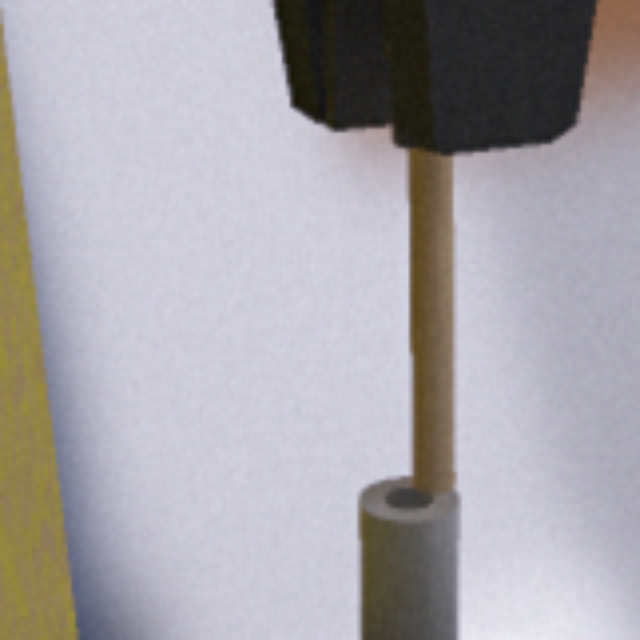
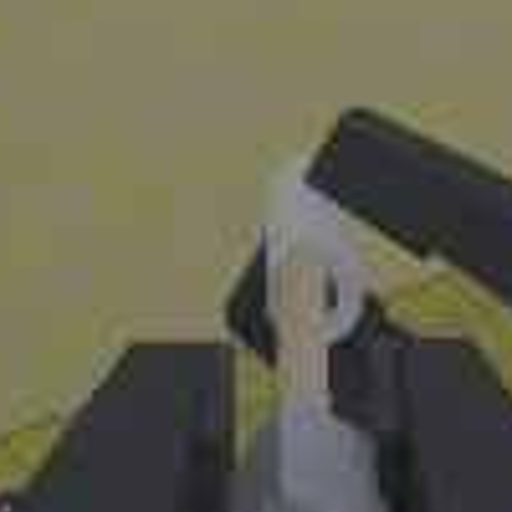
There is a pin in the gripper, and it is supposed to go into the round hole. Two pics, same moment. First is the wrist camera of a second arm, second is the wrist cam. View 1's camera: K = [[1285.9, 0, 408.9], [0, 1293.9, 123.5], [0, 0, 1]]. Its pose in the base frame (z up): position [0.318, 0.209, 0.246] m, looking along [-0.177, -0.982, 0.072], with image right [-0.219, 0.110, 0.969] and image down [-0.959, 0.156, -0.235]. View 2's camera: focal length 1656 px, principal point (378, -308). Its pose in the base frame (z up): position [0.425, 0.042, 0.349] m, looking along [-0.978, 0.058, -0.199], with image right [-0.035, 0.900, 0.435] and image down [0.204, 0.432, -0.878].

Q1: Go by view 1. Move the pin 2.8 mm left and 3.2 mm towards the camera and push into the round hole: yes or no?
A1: Yes. It's already straight, so go ahead.
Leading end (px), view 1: (434, 483)
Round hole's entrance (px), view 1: (409, 498)
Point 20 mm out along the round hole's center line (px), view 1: (409, 322)
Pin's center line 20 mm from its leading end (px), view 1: (432, 311)
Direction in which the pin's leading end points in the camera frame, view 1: [0.01, 0.99, 0.14]
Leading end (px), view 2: (303, 262)
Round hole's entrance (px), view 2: (314, 297)
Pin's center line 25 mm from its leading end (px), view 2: (302, 351)
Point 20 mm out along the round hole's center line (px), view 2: (318, 369)
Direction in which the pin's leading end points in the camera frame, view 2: [-0.04, -0.01, 1.00]
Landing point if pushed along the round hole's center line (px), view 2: (303, 262)
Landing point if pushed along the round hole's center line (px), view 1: (434, 485)

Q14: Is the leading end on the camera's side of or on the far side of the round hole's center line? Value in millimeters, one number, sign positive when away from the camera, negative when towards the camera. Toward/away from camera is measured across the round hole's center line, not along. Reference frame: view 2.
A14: -4.1

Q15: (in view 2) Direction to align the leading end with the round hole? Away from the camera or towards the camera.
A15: Away

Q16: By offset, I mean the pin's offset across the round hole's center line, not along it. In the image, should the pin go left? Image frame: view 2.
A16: No

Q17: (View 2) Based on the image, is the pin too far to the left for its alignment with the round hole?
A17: Yes
